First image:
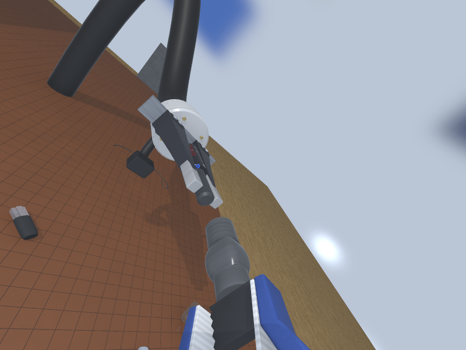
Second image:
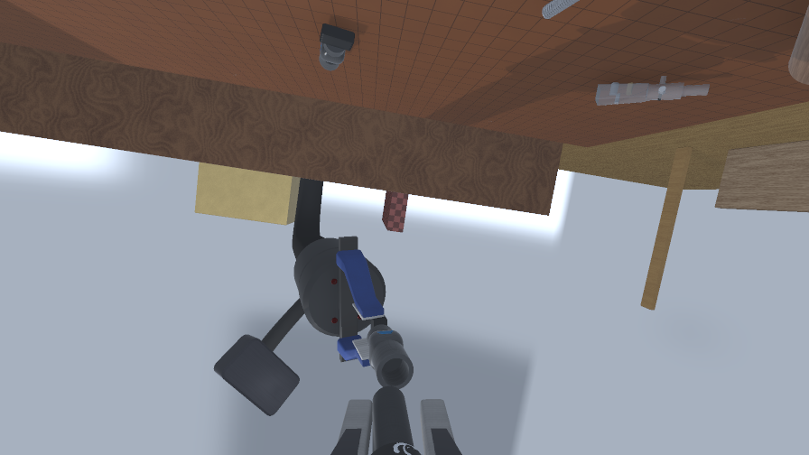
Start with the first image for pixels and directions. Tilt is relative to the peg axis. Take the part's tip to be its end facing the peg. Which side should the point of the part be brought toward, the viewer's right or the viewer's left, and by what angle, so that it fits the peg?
The viewer's left, 5.2°
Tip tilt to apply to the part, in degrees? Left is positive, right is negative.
+5.2°
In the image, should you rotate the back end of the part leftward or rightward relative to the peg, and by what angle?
Rightward, 5.2°
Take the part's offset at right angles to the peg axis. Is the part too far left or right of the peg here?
right
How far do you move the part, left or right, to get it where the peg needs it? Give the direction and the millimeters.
2.1 mm left
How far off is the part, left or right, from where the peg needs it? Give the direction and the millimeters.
2.1 mm right
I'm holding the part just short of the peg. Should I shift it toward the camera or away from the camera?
I should shift it toward the camera.
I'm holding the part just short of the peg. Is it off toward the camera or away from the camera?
It's off away from the camera.
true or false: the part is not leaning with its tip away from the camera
false
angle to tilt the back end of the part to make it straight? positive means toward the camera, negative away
-6.1°
